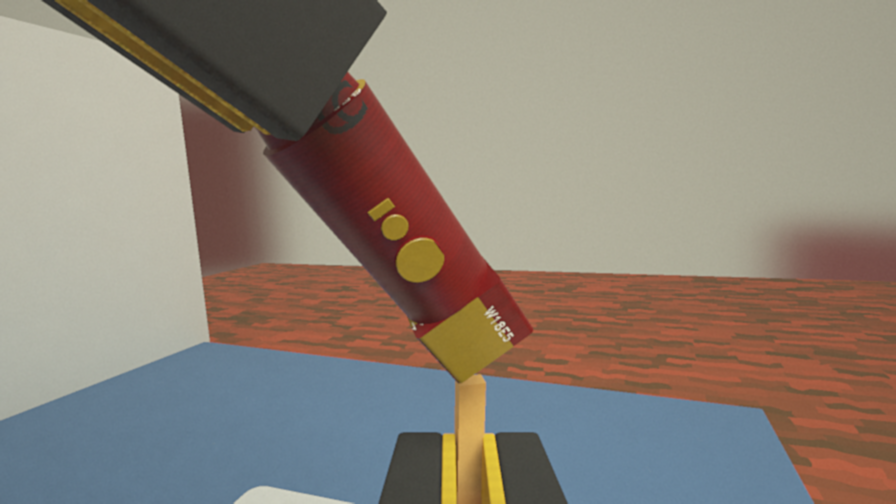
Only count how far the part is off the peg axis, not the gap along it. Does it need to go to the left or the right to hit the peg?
left

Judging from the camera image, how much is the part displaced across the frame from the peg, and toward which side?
2 mm toward the right

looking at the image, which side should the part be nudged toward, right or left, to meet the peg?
left

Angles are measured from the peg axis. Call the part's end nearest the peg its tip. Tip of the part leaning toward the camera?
No

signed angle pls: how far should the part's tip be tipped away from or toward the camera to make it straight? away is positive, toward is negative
-26°

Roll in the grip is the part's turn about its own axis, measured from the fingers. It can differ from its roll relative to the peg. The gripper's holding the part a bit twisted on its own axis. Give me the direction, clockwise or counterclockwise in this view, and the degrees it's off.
Clockwise, 18°

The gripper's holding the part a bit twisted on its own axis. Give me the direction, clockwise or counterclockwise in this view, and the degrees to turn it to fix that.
Counterclockwise, 18°

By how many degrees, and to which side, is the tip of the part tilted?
28° to the right

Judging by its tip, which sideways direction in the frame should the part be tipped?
Left

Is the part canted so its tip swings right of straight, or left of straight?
Right

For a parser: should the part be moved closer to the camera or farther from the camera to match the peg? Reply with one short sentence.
It should be moved farther from the camera.

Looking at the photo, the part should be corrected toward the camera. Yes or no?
No
